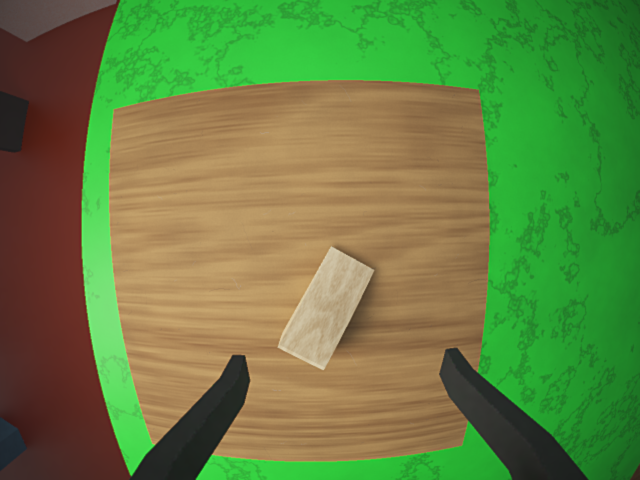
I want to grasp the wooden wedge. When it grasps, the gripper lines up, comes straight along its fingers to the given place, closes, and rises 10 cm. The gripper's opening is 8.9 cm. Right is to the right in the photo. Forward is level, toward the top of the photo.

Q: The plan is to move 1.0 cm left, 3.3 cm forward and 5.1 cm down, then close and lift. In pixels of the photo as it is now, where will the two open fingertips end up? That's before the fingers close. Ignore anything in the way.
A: (248, 276) and (400, 274)

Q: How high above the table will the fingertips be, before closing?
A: 1.3 cm

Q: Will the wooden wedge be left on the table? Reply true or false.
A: true
